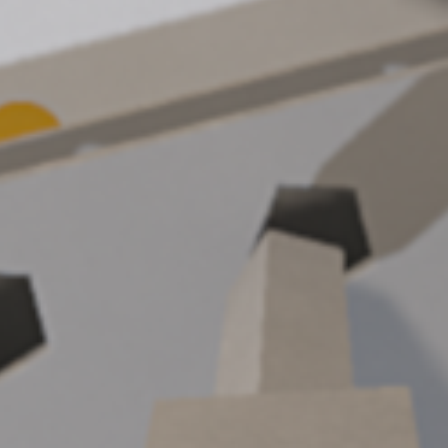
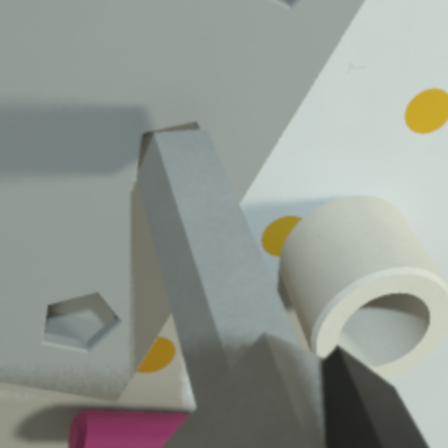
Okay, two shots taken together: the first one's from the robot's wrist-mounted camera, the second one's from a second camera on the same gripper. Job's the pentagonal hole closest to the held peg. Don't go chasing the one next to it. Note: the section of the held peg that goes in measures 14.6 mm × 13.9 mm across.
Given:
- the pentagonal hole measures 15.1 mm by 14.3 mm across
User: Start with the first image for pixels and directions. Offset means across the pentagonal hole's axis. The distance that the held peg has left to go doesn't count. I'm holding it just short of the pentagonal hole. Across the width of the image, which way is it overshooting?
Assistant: To the left.

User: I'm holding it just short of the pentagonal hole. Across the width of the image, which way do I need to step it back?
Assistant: To the right.

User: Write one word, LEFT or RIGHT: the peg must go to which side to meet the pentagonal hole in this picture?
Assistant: RIGHT

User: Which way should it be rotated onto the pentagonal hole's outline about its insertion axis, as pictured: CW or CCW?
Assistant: CCW

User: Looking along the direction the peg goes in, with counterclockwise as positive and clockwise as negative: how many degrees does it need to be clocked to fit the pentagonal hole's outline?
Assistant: 11°

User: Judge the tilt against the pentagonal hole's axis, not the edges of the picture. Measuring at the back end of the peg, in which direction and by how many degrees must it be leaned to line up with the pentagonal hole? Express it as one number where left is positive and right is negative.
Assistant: -2°

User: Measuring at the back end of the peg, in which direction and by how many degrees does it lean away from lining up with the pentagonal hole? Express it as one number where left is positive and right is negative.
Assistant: +2°

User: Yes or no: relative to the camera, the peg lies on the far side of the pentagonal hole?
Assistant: Yes
